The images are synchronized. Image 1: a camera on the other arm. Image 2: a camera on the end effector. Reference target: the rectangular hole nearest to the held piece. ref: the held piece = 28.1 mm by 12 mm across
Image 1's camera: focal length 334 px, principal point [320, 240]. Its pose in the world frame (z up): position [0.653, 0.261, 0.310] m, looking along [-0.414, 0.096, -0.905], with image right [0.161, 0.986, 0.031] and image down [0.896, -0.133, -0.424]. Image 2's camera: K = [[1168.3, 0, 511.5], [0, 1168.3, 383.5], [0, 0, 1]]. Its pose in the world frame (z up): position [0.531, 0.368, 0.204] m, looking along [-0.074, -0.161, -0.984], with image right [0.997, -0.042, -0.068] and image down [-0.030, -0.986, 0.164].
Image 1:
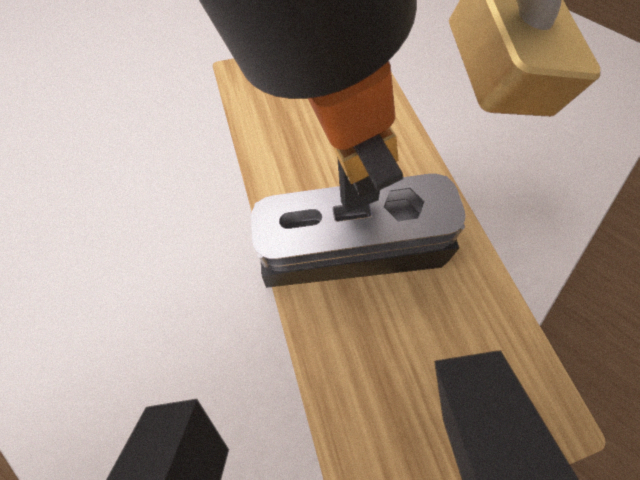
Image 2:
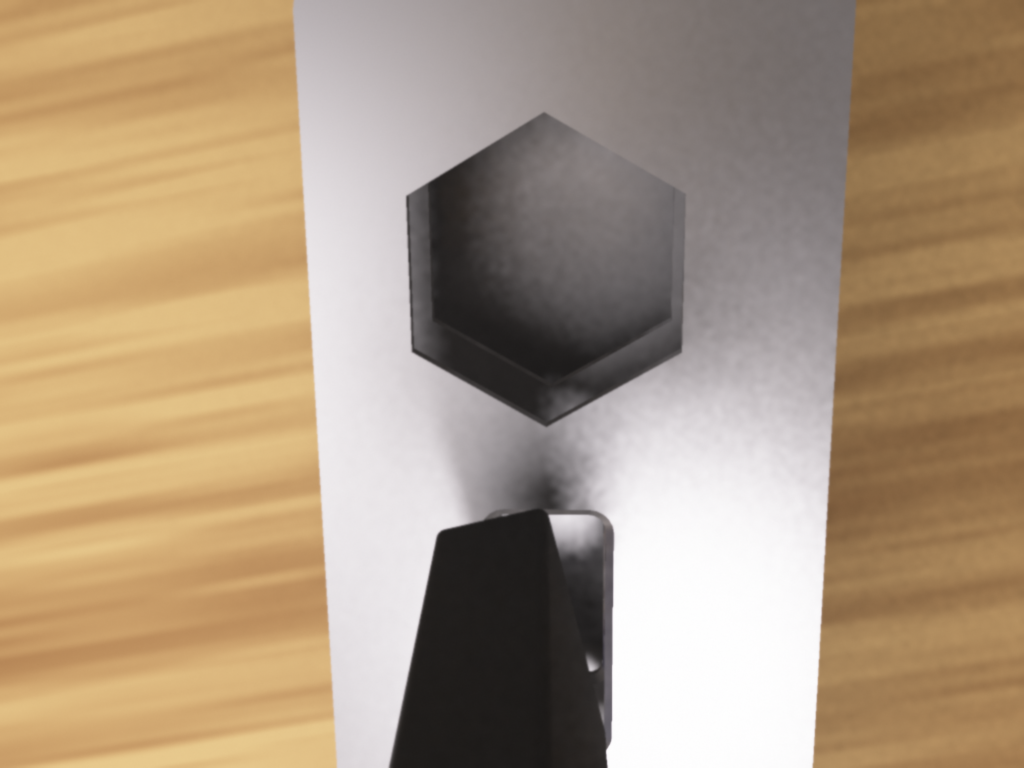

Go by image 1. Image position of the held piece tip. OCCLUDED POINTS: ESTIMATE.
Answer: [359, 200]
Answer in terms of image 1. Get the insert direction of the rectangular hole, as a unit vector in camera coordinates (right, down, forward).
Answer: [0.06, 0.41, 0.91]
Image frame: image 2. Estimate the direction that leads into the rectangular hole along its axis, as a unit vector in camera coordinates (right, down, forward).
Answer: [0.07, -0.25, 0.97]
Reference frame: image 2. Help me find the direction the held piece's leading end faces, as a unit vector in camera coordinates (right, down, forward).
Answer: [0.02, -0.29, 0.96]
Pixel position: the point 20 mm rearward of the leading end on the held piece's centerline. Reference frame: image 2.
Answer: [519, 746]
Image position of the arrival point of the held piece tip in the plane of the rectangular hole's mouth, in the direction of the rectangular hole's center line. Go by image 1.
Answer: [358, 208]
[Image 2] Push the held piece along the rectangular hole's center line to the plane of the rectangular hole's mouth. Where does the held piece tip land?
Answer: [528, 589]
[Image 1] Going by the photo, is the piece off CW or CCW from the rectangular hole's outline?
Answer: It's off 13.1° CCW.
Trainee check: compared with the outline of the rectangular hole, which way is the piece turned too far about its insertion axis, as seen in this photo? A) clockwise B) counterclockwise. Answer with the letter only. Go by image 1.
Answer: B
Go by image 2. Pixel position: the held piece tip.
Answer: [522, 635]
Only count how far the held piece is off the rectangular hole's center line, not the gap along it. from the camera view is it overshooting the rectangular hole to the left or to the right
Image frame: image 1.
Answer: to the right
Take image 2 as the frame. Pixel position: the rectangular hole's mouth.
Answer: [547, 636]
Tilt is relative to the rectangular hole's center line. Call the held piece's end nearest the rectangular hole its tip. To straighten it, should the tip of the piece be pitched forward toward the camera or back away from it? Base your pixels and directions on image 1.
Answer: The tip should be pitched forward toward the camera.
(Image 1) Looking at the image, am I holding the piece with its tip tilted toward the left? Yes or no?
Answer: No
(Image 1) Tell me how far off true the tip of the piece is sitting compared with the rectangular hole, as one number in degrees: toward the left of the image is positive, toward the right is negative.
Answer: -1.7°
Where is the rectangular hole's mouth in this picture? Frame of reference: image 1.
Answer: [352, 211]
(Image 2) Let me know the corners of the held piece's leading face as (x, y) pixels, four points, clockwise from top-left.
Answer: [442, 533], [541, 511], [599, 732], [505, 751]
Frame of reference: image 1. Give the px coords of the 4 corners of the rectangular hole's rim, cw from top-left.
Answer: [333, 207], [368, 202], [371, 216], [335, 221]
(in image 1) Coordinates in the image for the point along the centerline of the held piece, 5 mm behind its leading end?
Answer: [359, 197]
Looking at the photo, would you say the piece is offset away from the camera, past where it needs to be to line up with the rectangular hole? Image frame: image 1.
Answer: Yes
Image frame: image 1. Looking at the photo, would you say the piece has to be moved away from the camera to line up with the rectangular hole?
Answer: No
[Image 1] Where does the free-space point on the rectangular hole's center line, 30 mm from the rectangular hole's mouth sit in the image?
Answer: [353, 191]
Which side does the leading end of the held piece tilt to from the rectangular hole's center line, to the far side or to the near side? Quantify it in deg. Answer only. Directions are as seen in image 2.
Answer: near side, 2.1°
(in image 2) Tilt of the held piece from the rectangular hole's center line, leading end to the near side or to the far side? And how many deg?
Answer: near side, 2.1°
